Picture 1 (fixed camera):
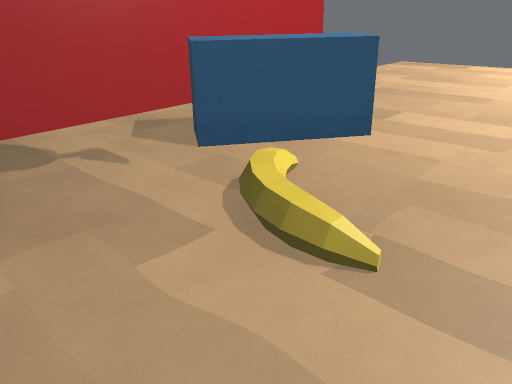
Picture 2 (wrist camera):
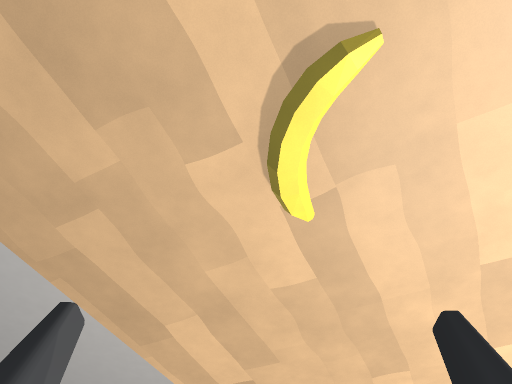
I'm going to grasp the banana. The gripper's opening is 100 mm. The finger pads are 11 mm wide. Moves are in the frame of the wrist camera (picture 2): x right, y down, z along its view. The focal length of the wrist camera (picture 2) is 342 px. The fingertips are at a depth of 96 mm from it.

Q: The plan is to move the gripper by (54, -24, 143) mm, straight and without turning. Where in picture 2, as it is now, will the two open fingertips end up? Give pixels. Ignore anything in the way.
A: (263, 205) and (406, 208)

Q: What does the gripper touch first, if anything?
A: Nothing
